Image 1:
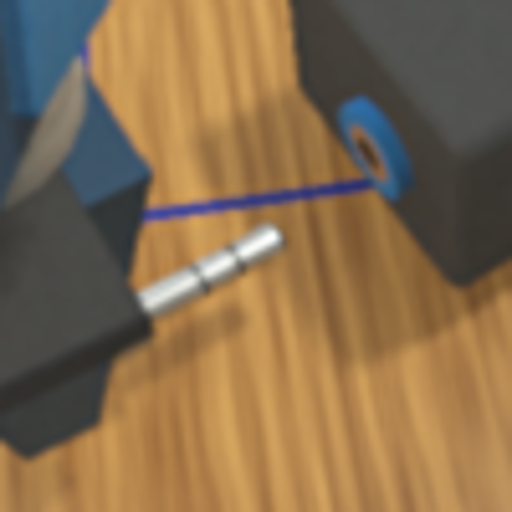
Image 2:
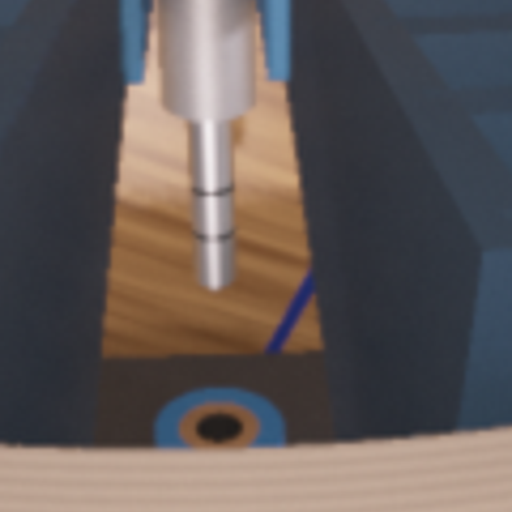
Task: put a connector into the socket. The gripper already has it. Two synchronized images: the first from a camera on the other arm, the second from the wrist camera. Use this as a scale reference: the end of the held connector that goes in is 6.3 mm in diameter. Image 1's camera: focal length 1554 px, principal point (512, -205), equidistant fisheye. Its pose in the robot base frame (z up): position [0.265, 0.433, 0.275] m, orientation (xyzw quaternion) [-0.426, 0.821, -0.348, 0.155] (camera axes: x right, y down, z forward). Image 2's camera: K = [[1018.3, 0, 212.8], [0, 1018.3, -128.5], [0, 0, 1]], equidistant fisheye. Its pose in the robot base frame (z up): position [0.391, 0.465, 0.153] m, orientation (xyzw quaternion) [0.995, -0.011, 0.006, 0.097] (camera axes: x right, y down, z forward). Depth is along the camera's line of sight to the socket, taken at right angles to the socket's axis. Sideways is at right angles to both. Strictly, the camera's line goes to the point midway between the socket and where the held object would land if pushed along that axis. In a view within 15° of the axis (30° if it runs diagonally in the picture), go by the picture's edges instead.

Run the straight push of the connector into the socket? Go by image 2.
Not yet. Move the connector 12 mm closer to the camera. Then slide it straight in.
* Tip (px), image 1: (280, 236)
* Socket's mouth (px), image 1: (368, 153)
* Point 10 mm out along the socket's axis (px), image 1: (321, 179)
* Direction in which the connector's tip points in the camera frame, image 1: [0.80, -0.38, 0.47]
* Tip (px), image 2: (215, 279)
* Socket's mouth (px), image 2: (219, 427)
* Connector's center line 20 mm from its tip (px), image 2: (211, 164)
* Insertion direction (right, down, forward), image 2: [0.02, 0.98, 0.19]
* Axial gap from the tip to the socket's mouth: 20 mm
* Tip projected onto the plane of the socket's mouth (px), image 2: (217, 379)
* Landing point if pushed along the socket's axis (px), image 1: (370, 185)
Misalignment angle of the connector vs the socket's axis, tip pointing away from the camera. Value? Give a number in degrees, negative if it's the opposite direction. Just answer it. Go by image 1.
2
